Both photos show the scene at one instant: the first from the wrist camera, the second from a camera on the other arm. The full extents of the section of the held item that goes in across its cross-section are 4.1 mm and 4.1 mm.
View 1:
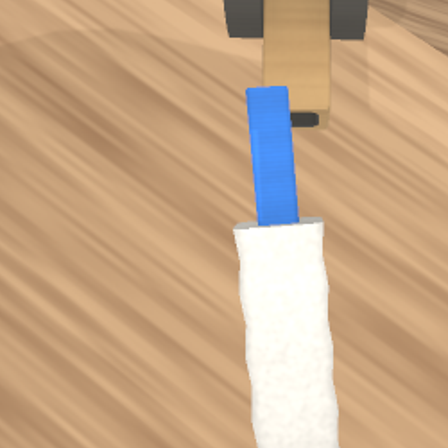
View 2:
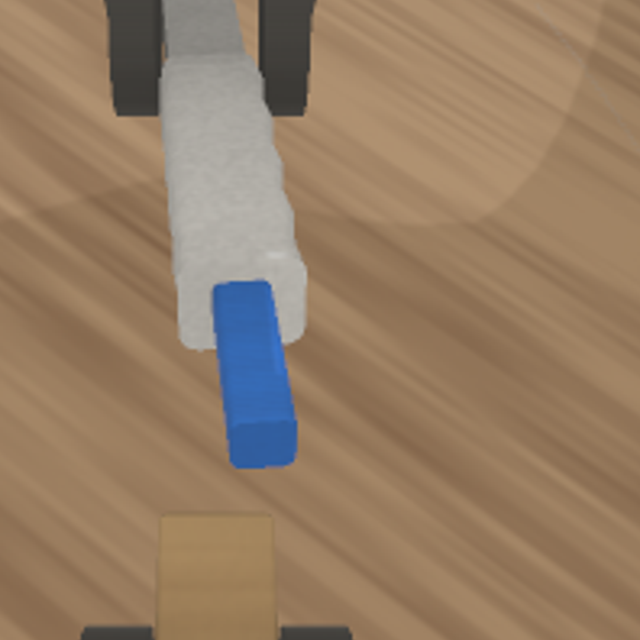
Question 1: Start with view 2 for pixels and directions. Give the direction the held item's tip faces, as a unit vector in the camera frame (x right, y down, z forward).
[0.08, 0.56, -0.82]
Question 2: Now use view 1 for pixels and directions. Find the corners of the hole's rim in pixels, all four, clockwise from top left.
(275, 112), (317, 112), (316, 126), (276, 126)
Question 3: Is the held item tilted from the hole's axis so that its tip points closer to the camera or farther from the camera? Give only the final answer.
Closer
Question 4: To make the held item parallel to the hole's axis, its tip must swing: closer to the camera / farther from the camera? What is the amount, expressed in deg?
Farther, 17°
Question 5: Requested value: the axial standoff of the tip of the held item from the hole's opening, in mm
0.8 mm
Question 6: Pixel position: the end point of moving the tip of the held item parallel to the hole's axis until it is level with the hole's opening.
(267, 80)
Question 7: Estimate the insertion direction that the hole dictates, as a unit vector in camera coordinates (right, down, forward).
[-0.01, -0.99, 0.17]
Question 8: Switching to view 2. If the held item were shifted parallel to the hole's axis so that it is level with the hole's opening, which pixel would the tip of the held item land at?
(263, 458)
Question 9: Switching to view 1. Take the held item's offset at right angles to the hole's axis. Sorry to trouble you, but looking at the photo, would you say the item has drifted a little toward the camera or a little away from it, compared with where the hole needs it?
toward
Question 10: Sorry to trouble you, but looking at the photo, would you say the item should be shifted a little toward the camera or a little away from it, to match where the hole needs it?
away
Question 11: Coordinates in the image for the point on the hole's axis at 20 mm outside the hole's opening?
(296, 295)
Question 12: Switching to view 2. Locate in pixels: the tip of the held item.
(263, 445)
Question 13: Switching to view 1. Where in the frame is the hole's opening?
(296, 119)
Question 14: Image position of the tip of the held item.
(267, 88)
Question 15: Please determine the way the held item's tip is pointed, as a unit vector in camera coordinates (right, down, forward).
[-0.07, -0.99, -0.14]
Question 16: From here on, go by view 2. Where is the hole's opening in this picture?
(216, 533)
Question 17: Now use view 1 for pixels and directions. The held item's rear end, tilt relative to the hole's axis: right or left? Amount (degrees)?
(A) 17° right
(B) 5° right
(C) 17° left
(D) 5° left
B
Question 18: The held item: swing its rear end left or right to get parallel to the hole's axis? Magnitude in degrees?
Left, 5°
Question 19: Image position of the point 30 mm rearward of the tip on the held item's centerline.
(292, 383)
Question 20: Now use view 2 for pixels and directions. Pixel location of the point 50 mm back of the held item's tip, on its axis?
(202, 48)
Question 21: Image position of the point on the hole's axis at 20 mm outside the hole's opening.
(216, 282)
